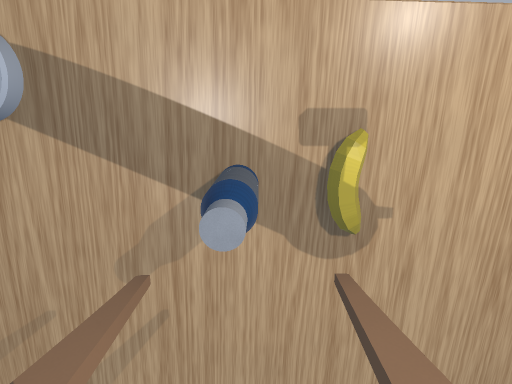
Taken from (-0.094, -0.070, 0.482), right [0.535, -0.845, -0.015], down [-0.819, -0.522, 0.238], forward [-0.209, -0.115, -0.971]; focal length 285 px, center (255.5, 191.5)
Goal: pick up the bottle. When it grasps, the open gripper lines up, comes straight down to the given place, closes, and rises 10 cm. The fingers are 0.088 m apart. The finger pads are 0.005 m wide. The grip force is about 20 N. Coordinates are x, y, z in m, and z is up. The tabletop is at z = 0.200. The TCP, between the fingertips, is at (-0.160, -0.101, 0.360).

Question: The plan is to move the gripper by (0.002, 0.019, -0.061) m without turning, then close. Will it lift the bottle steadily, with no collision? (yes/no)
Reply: yes

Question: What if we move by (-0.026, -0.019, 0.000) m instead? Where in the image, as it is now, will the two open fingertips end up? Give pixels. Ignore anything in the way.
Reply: (159, 335) and (334, 334)

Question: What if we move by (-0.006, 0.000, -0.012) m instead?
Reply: (153, 275) and (321, 274)
